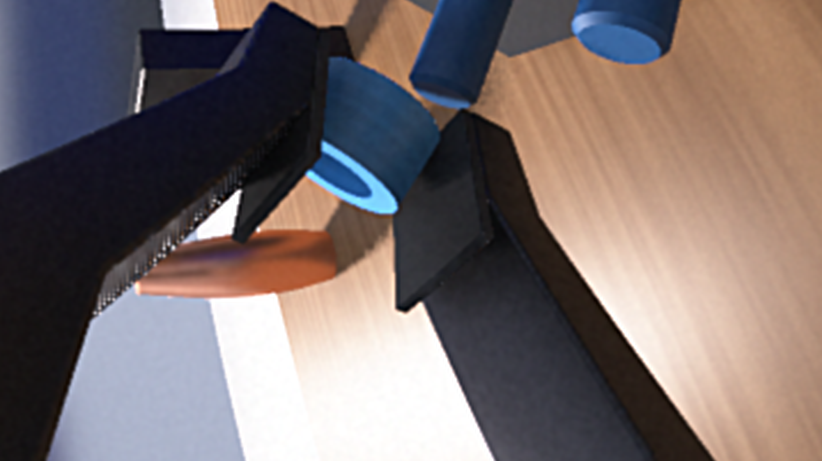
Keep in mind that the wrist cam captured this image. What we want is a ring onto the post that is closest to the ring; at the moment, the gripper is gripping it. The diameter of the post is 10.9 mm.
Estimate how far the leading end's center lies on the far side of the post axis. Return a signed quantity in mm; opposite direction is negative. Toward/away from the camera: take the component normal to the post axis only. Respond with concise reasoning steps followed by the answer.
Leading end at [376, 102], post at [440, 95]
Gap along the axis ≈ 4.8 mm
Pushed straight on, it lands at [389, 73]
Its miss has a component of 1.5 px towards the camera
Scale that way ≈ 2.03 px/mm
Offset = 1.5 / 2.03 = 0.7 mm
Final answer: -0.7

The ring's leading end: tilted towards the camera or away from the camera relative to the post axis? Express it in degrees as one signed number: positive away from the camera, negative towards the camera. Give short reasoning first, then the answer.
Leading end at [376, 102]
10 mm back along its center line: [339, 157]
If it were straight, that would be at [350, 164]
The difference has a component of 1.4 px towards the camera
At about 1.29 px/mm, that's 1.4 / 1.29 = 1.1 mm
Its tail end leans asin(1.1 / 10) = 6° that way, so its leading end points away from the camera
Final answer: 6

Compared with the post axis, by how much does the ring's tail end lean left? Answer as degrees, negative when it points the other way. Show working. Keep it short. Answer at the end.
Leading end at [376, 102]
10 mm back along its center line: [339, 157]
If it were straight, that would be at [350, 164]
The difference has a component of 12.0 px left
At about 7.13 px/mm, that's 12.0 / 7.13 = 1.7 mm
Its tail end leans asin(1.7 / 10) = 10° that way, so its leading end points right
Final answer: 10
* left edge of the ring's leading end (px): [315, 65]
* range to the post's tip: 11.6 cm
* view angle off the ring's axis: 69°
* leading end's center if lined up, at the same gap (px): [429, 124]
